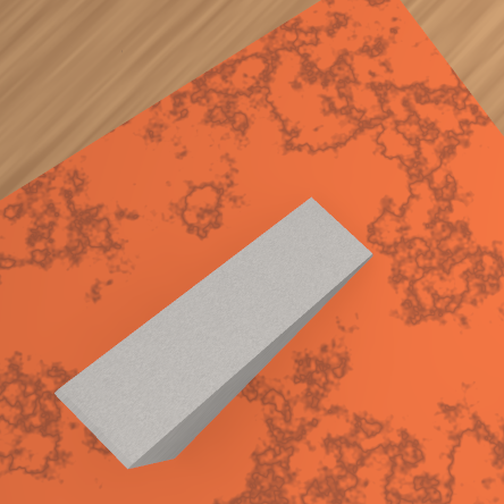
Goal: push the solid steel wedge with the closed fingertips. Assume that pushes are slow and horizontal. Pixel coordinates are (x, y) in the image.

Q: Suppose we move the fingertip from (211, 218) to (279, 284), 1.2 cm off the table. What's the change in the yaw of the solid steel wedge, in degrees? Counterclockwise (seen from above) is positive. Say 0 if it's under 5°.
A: -25
